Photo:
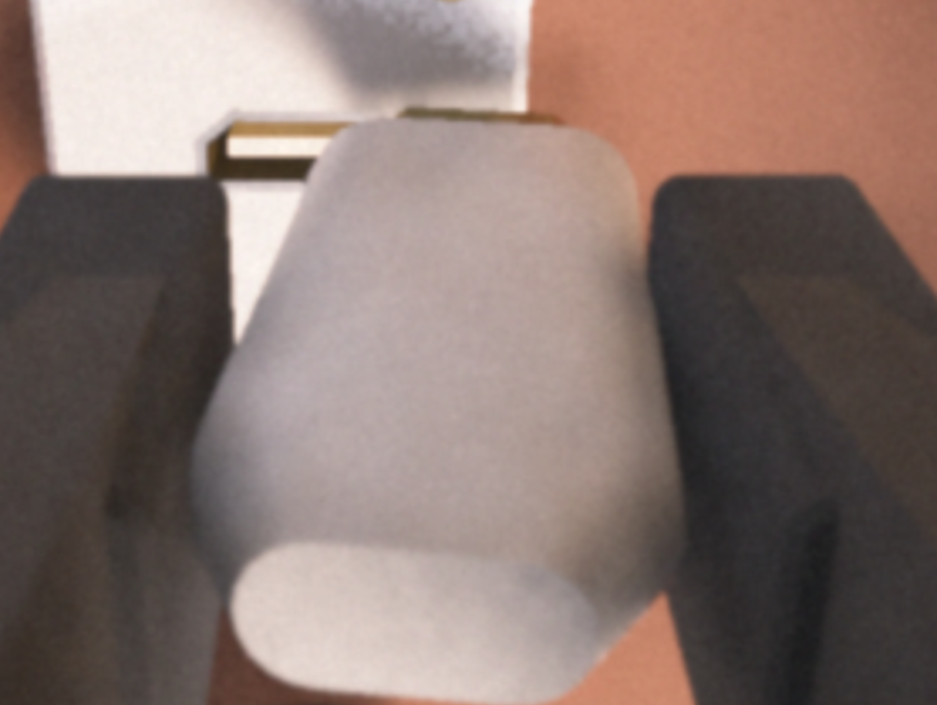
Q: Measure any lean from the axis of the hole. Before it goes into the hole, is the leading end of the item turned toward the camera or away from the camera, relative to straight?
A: away
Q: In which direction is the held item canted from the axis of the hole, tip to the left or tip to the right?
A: Right
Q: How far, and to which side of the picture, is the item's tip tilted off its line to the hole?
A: 5° to the right
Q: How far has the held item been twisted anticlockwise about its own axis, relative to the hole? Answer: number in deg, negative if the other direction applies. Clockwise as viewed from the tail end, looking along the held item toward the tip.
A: 0
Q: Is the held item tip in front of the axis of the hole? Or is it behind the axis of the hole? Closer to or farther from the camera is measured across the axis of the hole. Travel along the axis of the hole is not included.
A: In front
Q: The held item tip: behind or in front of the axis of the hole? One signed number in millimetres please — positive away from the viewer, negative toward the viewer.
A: -3.3
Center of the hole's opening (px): [305, 152]
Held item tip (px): [479, 139]
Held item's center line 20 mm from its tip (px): [461, 272]
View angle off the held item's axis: 21°
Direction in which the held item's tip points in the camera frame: [0.12, -0.32, 0.94]
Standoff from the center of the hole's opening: 3.0 mm
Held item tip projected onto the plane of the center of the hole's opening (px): [478, 120]
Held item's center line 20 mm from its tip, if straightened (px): [491, 302]
